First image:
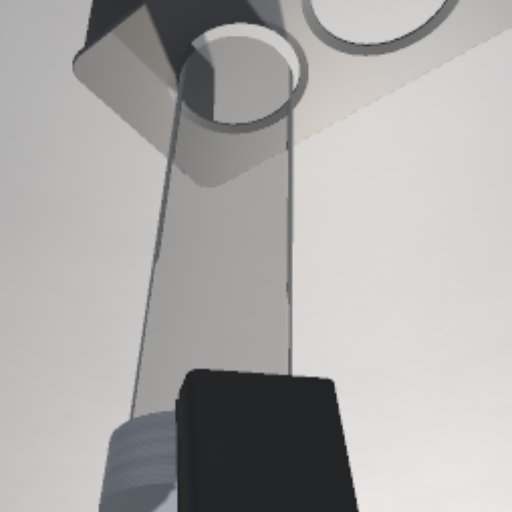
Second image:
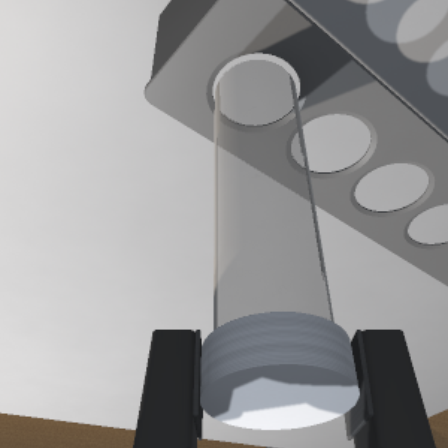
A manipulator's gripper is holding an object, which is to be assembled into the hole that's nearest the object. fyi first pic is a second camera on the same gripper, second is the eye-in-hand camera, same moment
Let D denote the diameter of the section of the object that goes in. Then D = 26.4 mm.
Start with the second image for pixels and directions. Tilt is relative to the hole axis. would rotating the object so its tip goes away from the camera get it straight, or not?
no
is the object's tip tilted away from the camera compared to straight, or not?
yes
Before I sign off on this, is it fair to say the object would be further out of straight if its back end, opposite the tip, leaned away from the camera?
No
